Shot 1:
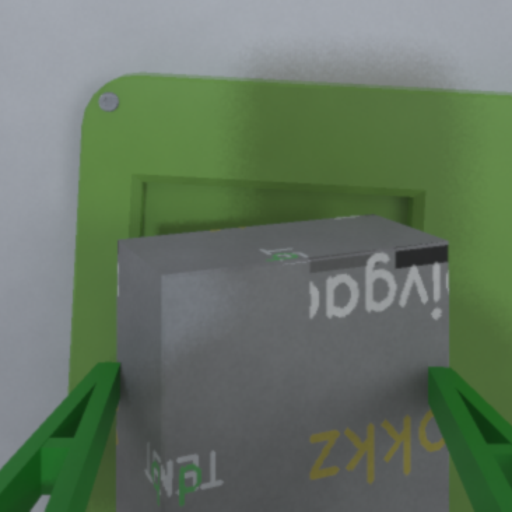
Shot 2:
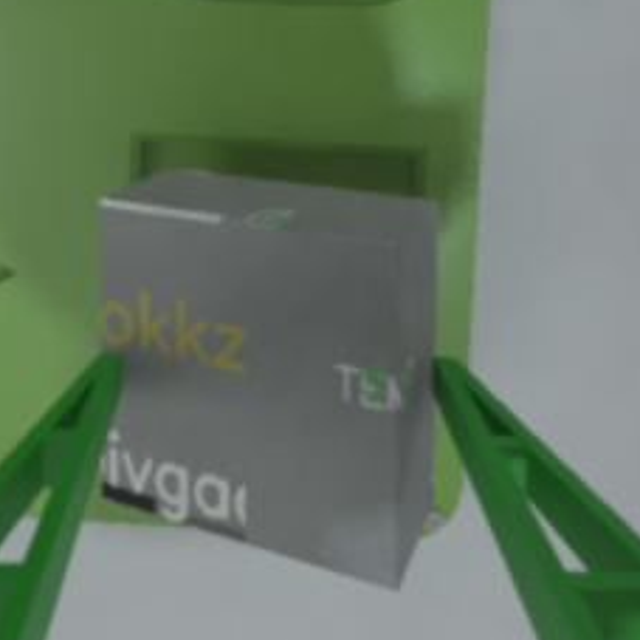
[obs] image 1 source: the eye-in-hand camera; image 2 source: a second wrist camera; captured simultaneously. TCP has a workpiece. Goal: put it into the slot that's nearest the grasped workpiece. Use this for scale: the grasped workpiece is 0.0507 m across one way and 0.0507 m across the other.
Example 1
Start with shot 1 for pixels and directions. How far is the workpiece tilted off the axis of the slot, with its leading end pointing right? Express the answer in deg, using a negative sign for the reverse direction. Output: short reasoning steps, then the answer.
Leading end at (252, 367)
20 mm back along its center line: (305, 411)
If it were straight, that would be at (253, 421)
The difference has a component of 52.8 px right
At about 6.33 px/mm, that's 52.8 / 6.33 = 8.3 mm
Its rear end leans asin(8.3 / 20) = 25° that way, so its leading end points left
Answer: -25
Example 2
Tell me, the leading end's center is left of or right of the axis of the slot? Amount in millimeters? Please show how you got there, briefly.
Leading end at (252, 367), slot at (270, 328)
Gap along the axis ≈ 18.5 mm
Pushed straight in, it lands at (252, 328)
Its miss has a component of 18.5 px left
Scale that way ≈ 4.98 px/mm
Offset = 18.5 / 4.98 = 3.7 mm
Answer: left, 3.7 mm
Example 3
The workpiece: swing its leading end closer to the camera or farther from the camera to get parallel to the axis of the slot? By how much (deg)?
closer, 1 degree
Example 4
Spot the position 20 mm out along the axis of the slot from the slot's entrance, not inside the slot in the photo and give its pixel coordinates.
(273, 370)
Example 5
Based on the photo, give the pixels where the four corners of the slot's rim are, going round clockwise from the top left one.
(141, 184), (415, 199), (399, 471), (126, 455)
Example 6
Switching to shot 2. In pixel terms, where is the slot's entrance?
(271, 288)
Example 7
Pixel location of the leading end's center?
(294, 324)
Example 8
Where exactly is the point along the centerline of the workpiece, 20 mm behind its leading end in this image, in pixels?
(247, 372)
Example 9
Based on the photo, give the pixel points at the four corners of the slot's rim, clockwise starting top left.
(140, 142), (417, 157), (402, 433), (126, 417)
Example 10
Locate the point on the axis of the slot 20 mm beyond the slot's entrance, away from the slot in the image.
(274, 327)
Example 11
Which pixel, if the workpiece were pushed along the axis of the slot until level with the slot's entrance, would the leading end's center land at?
(290, 288)
